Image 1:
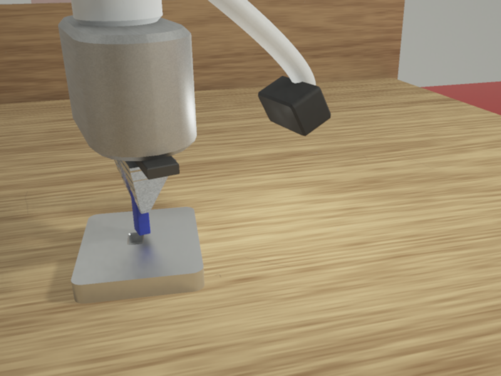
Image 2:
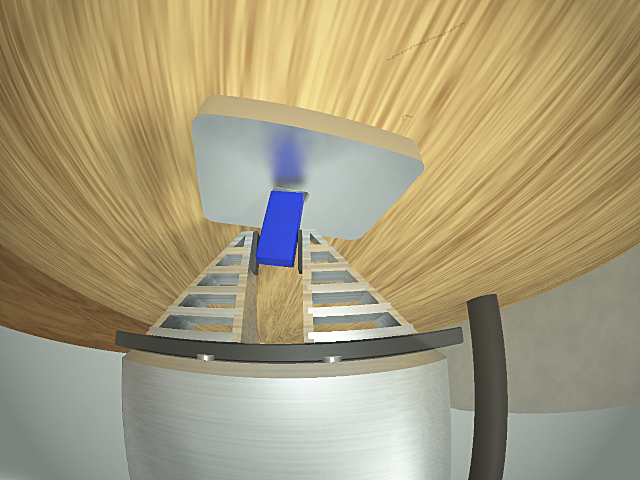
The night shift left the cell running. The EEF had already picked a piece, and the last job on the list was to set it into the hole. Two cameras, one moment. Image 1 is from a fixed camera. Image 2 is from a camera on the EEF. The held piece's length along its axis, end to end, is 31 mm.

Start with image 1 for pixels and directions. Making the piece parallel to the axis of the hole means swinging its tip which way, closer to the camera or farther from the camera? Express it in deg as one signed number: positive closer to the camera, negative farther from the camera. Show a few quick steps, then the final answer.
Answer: If it were straight, the piece would be seen about 64° from end-on
It's seen about 70° from end-on
Its rear end leans 70 - 64 = 6° farther from the camera, so its tip points closer to the camera
Answer: -6

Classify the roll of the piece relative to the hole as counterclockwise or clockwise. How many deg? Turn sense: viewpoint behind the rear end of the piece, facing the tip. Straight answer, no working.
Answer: 16 deg counterclockwise

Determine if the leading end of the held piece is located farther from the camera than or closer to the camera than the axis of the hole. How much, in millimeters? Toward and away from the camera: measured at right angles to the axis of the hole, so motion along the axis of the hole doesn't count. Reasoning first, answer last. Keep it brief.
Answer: Image 1: tip at [142, 231], hole at [135, 238]
Image 2: tip at [287, 196], hole at [289, 196]
Let g be the gap along the axis, d the offset away from image 1's camera, and s the offset to the right in image 1
s ≈ 4.7 mm
In image 1 it looks 3.9 mm out along the axis: 0.89 g + 0.46 d = 3.9
In image 2 it looks -1.0 mm across the axis (right is positive): -1.0 d + 0.08 s = -1.0
Solving: g = 3.7 mm, d = 1.4 mm
Answer: 1.4 mm farther

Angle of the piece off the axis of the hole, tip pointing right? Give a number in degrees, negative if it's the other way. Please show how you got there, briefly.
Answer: Tip at [142, 231]
10 mm back along its center line: [141, 216]
If it were straight, that would be at [140, 217]
The difference has a component of 0.1 px right
At about 1.61 px/mm, that's 0.1 / 1.61 = 0.1 mm
Its rear end leans asin(0.1 / 10) = 1° that way, so its tip points left
Answer: -1

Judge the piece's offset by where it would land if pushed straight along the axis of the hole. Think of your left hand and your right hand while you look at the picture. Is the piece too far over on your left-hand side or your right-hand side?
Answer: It's too far over on the right-hand side.

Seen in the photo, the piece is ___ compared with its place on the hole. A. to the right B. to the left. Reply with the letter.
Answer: A
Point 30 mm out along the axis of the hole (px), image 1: [130, 195]
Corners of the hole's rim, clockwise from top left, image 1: [129, 233], [142, 232], [142, 243], [128, 244]
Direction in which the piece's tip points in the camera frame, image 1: [0.03, 0.96, 0.28]
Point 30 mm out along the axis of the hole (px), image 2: [286, 257]
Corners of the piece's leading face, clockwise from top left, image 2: [270, 190], [303, 192], [304, 202], [273, 200]
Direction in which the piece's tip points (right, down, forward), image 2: [0.09, -0.88, 0.47]
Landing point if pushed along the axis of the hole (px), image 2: [288, 189]
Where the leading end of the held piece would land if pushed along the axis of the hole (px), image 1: [143, 236]
